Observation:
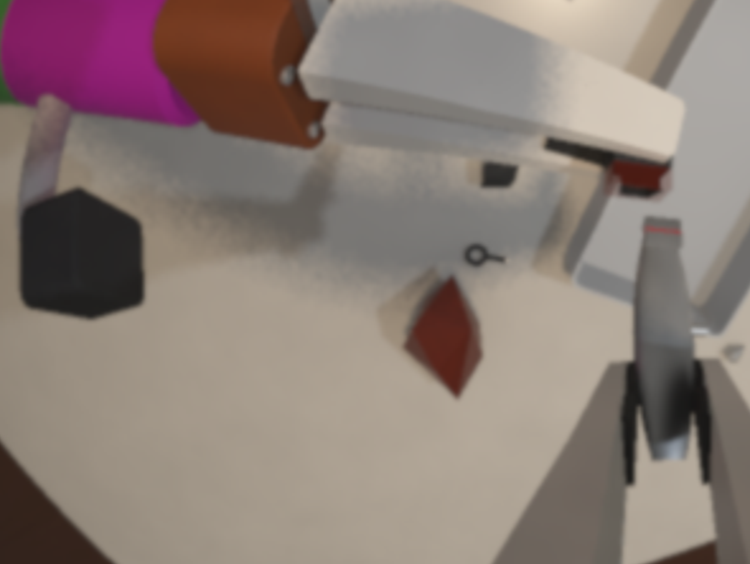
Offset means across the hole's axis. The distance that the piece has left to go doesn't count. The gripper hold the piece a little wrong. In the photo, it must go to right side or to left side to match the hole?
Left side
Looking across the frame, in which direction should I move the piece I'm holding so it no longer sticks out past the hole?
To the left.
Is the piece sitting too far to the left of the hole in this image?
No
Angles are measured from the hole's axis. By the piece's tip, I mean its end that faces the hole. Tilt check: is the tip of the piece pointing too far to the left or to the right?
left
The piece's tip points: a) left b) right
a
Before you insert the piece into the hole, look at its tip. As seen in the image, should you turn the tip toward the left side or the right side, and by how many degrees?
The right side, 3.6 degrees
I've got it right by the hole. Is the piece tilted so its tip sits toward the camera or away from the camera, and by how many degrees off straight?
Tip away from the camera, 5.1°
